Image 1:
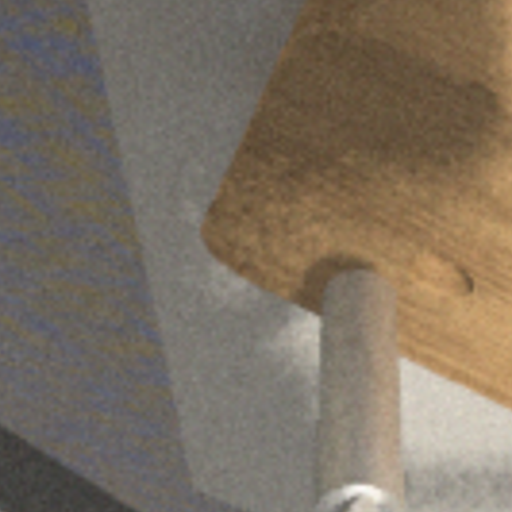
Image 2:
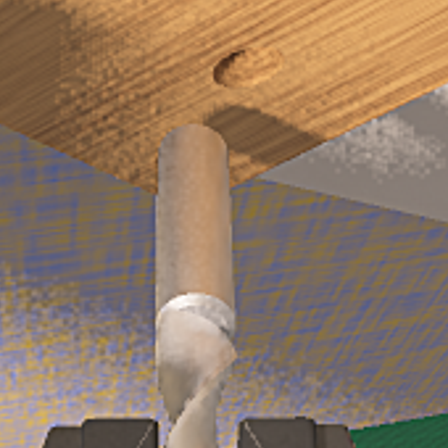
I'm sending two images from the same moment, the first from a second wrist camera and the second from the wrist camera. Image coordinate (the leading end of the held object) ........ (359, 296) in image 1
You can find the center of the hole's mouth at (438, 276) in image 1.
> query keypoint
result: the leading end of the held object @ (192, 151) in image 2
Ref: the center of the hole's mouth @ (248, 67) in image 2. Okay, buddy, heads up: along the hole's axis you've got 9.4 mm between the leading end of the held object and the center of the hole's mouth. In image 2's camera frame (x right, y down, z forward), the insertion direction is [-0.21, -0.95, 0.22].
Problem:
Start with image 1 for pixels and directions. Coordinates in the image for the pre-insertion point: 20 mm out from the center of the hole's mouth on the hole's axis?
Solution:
(388, 406)
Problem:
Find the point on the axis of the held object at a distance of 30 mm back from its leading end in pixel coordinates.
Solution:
(358, 465)
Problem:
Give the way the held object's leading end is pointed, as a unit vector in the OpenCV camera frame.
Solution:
[0.00, -0.71, 0.70]
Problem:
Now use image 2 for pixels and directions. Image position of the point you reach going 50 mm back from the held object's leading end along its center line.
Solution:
(196, 396)
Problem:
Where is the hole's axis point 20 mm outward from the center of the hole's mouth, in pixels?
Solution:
(280, 199)
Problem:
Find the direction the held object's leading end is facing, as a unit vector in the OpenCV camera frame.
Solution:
[-0.03, -0.72, 0.69]
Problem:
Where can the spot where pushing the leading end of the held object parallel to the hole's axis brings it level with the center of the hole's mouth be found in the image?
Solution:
(178, 90)
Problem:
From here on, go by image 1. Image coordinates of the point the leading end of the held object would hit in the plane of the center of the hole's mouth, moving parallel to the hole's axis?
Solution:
(384, 235)
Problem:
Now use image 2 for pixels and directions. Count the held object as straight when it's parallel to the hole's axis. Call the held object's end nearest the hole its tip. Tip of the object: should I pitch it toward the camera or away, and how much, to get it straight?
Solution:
Toward, 32°
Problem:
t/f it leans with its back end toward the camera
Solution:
true
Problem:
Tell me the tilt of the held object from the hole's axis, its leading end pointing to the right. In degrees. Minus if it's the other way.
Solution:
6
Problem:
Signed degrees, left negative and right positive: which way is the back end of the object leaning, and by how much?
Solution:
-6°
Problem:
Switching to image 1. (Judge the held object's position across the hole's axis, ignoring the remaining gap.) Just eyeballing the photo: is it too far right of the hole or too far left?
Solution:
It's too far left.
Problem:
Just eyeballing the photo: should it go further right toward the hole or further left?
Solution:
It should go further right.
